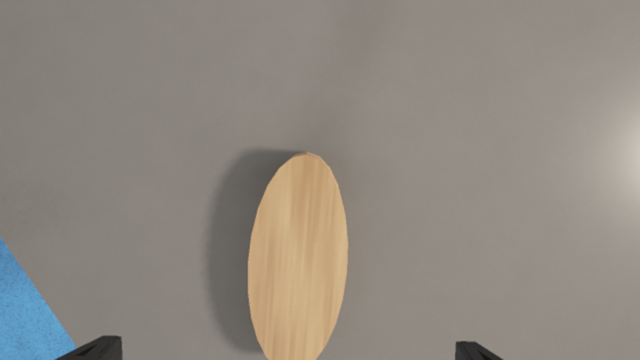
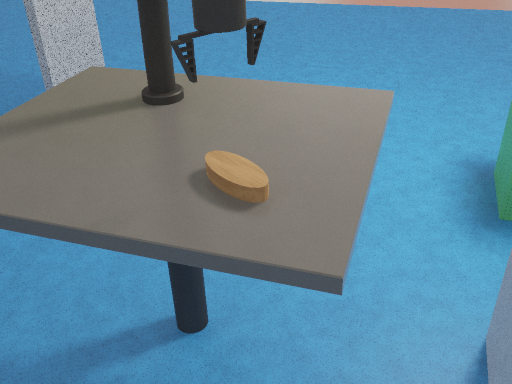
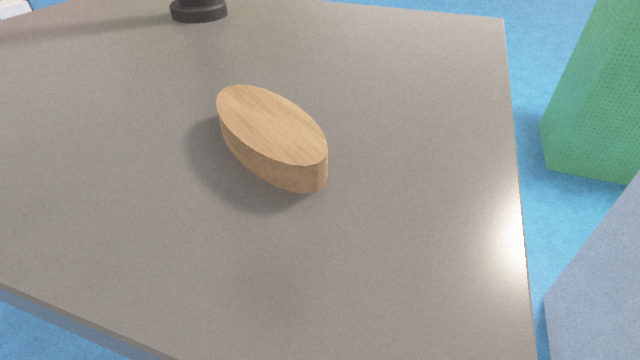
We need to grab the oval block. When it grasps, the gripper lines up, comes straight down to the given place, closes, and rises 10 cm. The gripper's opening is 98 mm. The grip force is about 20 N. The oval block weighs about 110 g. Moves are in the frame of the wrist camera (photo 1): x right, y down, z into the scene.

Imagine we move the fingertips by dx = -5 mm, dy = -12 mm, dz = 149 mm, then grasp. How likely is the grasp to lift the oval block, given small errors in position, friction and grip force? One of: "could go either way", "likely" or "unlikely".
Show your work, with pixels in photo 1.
Open fingertips: [221, 240] and [373, 243]
Their height above the table: 20 mm
Way in: clear.
The fingers overlap it by 5 mm from their tips.
Width at the pads: 61 mm
Once gripped, the pads press on it head-on.
Weight: about 110 g
Center of mass: [298, 261], 15 mm horizontally from the middle of where it's gripped
The pads can hold that.
Answer: likely
